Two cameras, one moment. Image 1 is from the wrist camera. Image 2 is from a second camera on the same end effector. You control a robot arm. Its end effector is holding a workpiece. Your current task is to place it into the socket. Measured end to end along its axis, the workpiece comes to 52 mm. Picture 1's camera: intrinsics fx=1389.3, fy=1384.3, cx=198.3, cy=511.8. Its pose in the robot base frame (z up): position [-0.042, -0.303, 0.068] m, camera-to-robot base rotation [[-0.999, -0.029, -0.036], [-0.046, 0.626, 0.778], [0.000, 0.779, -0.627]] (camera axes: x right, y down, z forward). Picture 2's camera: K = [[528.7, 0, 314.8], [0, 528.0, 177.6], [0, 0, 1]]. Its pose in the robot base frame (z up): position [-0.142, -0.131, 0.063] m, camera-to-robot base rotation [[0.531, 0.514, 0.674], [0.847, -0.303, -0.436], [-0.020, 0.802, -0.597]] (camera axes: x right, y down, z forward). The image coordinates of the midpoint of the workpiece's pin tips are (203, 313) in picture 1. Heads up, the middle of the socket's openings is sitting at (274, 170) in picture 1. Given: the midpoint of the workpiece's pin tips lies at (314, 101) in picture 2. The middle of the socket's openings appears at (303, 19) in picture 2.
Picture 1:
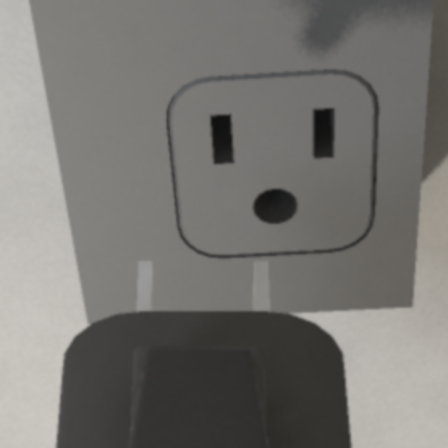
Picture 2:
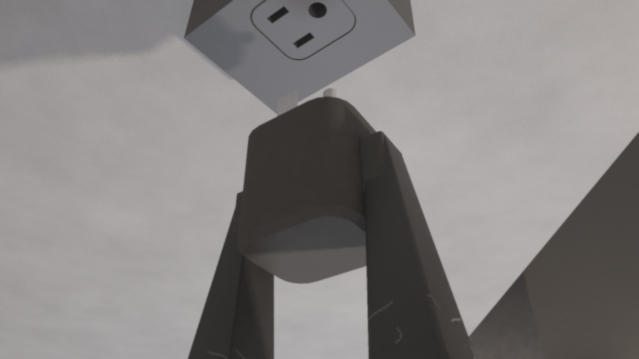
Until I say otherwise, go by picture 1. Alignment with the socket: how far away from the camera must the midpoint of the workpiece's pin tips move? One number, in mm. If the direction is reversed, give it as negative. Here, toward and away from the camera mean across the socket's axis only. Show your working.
Picture 1: tip at (203, 313), socket at (274, 170)
Picture 2: tip at (314, 101), socket at (303, 19)
Let g be the gap along the axis, d the offset away from picture 1's camera, and s the offset to the right in picture 1
s ≈ -9.1 mm
In picture 1 it looks 15.4 mm out along the axis: 0.61 g + 0.79 d + 0.03 s = 15.4
In picture 2 it looks 23.2 mm out along the axis: 0.6 g - 0.52 d - 0.61 s = 23.2
Solving: g = 27.9 mm, d = -1.7 mm
=> +1.7

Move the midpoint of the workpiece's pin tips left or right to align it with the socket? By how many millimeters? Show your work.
Tip at (203, 313), socket at (274, 170)
Gap along the axis ≈ 28.0 mm
Pushed straight in, it lands at (202, 161)
Its miss has a component of 71.1 px left
Scale that way ≈ 7.84 px/mm
Offset = 71.1 / 7.84 = 9.1 mm
=> Right, 9.1 mm
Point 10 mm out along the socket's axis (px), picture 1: (276, 220)
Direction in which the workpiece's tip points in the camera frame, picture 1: [0.00, -0.79, 0.61]
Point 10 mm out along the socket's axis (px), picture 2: (302, 40)
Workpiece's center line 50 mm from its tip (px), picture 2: (314, 246)
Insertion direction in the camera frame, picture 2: [0.02, -0.80, 0.60]
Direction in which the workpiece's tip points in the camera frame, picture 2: [0.00, -0.79, 0.61]
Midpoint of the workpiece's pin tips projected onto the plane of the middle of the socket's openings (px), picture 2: (316, 40)

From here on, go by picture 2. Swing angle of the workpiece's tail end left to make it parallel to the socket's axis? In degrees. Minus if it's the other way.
+1
